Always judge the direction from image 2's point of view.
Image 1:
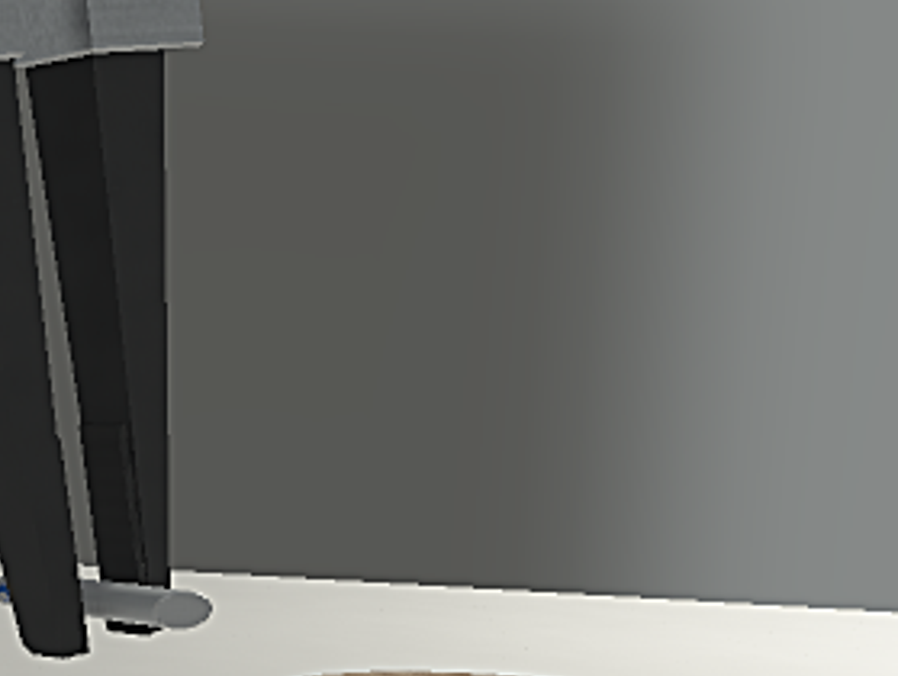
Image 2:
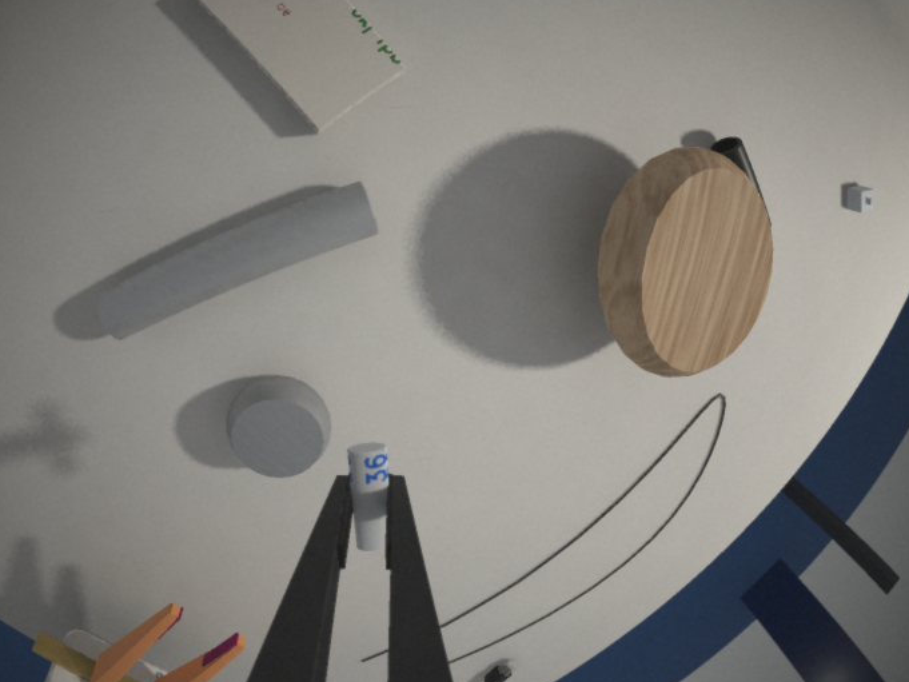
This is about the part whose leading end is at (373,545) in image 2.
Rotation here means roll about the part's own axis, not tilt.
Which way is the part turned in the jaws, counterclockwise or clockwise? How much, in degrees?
Counterclockwise, 10°
